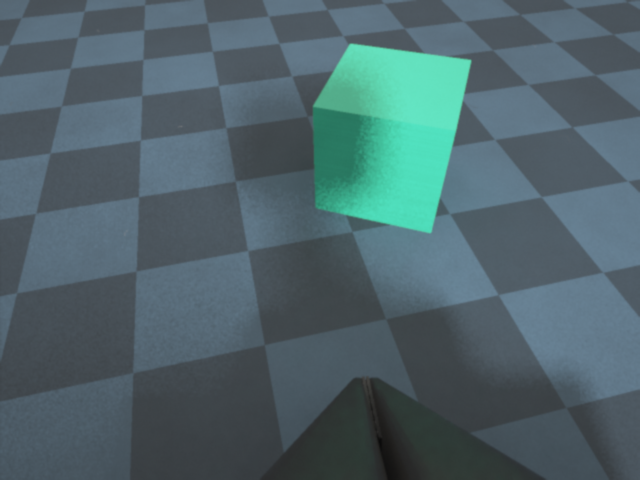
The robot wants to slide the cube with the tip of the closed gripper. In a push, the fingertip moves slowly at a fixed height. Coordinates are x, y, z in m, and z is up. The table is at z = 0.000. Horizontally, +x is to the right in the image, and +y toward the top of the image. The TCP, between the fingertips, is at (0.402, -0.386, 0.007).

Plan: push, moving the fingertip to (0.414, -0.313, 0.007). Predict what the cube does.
It slides along with almost no turn.

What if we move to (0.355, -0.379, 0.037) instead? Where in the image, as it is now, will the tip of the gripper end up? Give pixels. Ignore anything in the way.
(131, 317)

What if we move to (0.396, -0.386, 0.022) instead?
(339, 381)

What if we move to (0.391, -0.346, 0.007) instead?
(317, 275)
